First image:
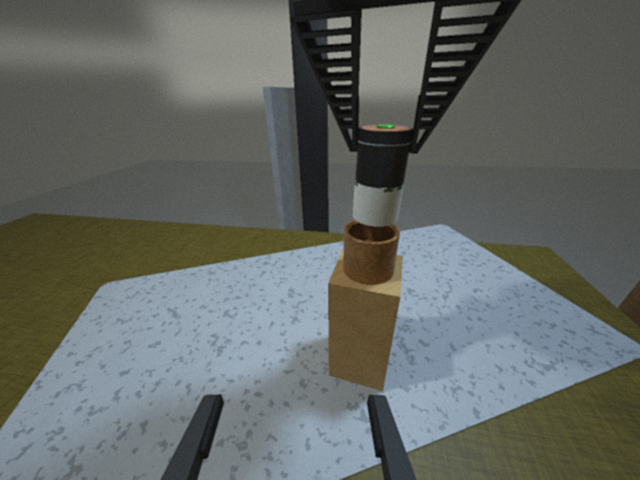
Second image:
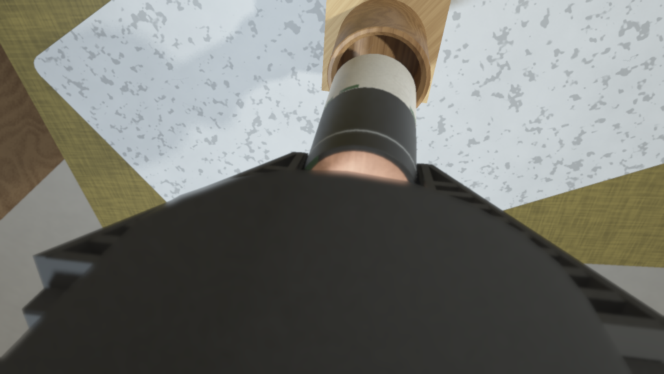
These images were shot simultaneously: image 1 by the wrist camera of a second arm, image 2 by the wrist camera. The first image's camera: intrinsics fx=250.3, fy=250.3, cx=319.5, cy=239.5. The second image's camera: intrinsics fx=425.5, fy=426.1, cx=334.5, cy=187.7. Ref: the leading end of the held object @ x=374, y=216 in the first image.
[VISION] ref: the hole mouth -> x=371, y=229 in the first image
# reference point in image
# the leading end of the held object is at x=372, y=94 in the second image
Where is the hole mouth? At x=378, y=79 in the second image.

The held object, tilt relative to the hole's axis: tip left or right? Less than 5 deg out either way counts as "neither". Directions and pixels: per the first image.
neither

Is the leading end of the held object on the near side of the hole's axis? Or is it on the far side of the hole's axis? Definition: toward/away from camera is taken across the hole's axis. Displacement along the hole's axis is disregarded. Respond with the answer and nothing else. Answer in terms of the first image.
far side

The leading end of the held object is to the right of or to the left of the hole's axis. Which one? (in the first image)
right

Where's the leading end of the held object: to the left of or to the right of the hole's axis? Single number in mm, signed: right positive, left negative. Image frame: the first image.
+1.5
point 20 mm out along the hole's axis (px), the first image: x=373, y=204
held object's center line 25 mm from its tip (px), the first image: x=378, y=184
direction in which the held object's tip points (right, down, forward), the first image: [0.00, 0.86, 0.51]
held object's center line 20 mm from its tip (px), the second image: x=368, y=120
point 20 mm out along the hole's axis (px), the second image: x=375, y=102
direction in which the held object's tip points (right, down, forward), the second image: [0.14, -0.63, 0.76]
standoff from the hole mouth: 9.7 mm
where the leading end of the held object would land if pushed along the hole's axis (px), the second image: x=374, y=83
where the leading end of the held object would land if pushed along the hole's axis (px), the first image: x=373, y=228
